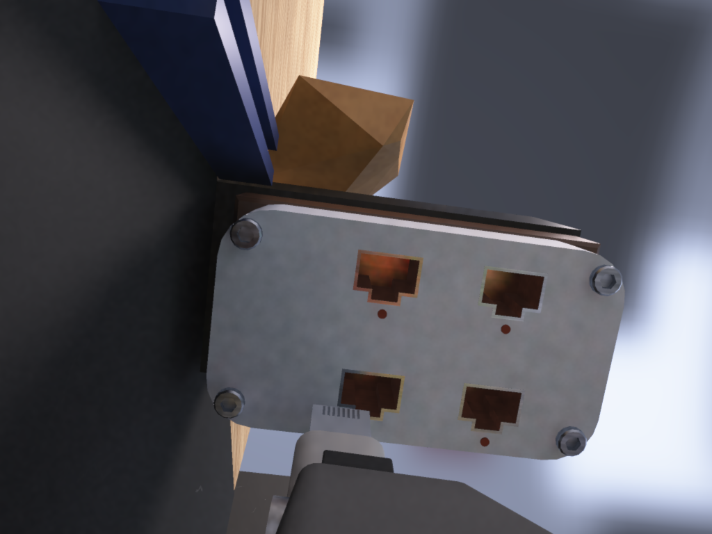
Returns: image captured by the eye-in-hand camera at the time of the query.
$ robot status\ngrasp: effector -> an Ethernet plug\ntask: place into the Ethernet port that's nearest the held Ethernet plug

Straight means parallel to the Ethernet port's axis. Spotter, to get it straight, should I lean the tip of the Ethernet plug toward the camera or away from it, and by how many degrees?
Away from the camera, 4°
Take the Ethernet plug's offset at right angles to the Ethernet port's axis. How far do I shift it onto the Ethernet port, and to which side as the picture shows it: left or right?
7.0 mm to the right
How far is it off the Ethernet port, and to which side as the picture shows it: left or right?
7.0 mm to the left
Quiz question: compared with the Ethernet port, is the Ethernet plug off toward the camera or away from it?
Away from it
